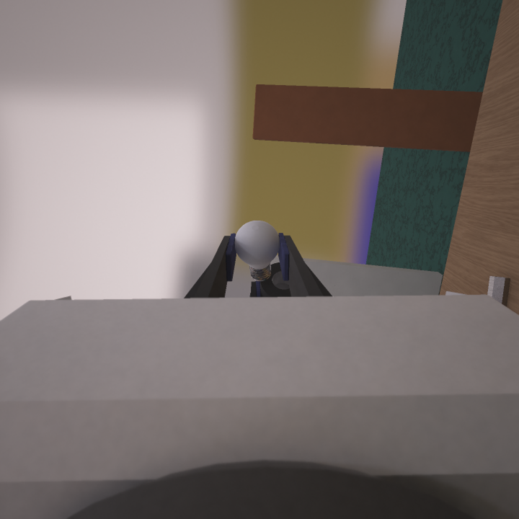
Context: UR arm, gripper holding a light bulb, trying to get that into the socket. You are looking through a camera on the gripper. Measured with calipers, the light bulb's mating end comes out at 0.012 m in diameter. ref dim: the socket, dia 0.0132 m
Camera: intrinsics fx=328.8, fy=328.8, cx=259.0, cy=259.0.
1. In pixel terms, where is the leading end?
(260, 273)

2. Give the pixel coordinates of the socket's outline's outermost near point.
(283, 289)

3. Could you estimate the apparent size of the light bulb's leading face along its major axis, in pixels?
20

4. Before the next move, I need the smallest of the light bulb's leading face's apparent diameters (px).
16

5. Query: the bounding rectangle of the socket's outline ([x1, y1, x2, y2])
[272, 271, 295, 289]

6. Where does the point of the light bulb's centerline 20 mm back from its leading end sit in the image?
(258, 250)

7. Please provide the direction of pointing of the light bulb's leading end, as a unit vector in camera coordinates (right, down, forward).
[0.07, 0.62, 0.78]

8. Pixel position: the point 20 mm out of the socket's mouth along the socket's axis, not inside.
(285, 257)

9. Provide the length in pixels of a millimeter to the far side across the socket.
1.4

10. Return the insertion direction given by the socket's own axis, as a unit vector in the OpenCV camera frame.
[0.00, 0.64, 0.76]

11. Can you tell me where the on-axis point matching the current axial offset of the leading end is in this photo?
(284, 274)

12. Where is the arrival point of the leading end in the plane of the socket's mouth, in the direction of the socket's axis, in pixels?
(260, 278)

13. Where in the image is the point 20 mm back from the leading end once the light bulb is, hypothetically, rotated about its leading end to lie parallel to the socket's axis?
(261, 250)

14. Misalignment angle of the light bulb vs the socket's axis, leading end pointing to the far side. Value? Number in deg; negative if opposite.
2

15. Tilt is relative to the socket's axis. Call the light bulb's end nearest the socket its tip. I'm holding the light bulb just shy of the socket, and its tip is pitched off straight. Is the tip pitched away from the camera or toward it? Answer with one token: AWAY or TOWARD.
AWAY

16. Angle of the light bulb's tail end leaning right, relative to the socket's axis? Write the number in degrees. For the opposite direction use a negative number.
-4

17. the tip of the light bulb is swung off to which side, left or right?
right
